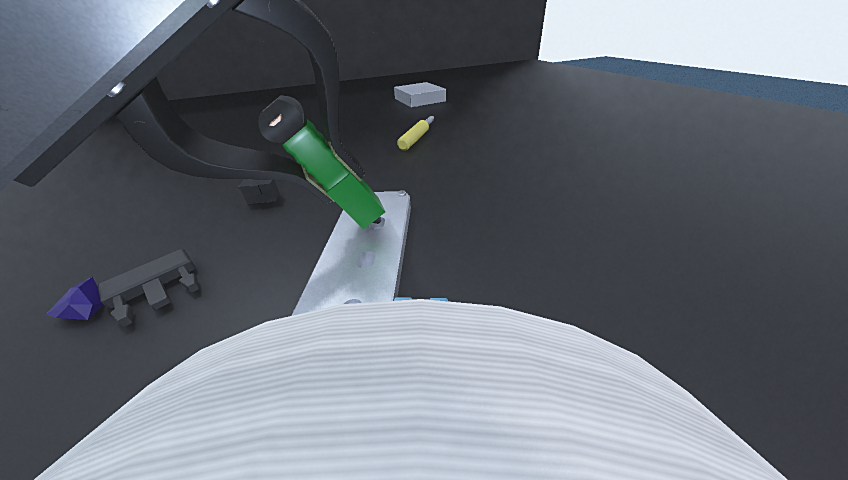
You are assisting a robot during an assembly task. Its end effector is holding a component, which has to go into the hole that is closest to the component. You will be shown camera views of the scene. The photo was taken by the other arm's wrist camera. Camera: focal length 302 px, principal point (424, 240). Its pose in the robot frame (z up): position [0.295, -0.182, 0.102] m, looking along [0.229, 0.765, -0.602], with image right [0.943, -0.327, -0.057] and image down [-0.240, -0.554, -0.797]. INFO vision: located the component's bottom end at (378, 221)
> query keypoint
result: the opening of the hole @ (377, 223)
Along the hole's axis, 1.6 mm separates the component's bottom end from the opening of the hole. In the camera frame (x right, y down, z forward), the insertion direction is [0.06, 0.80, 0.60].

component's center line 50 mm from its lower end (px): (312, 150)
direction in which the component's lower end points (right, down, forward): [0.53, 0.62, 0.58]
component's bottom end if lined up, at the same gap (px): (376, 220)
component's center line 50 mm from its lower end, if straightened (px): (363, 130)
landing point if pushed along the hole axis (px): (379, 223)
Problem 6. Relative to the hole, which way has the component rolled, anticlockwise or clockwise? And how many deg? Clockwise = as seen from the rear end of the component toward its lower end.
anticlockwise, 22°
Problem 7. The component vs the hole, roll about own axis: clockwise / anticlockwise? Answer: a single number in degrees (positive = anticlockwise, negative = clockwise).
22
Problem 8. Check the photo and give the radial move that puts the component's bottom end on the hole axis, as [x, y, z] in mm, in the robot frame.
[-1.2, 0.9, 0.0]
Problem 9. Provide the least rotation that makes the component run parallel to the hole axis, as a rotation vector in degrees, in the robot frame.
[4, 29, 0]
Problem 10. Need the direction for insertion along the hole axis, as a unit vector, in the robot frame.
[0.00, 0.00, -1.00]
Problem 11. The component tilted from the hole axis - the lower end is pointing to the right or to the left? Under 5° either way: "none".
right
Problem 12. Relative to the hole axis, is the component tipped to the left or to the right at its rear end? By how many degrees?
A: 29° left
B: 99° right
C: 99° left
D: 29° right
A
